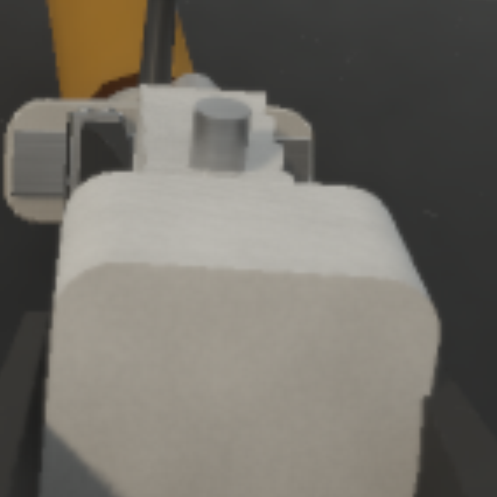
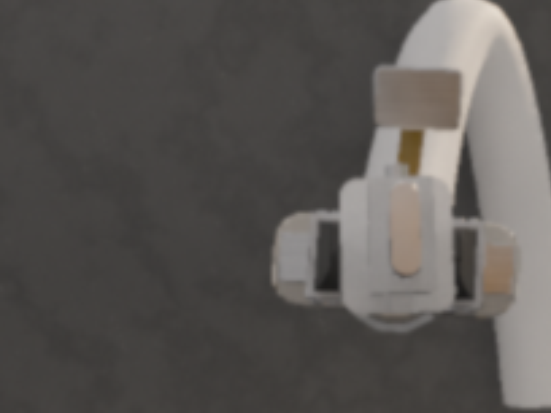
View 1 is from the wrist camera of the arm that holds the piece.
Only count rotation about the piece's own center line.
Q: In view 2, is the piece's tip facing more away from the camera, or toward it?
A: toward
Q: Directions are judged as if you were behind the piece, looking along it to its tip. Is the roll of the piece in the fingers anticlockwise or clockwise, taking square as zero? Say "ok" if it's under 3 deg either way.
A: clockwise
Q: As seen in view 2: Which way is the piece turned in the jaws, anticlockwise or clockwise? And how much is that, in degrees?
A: anticlockwise, 5 deg
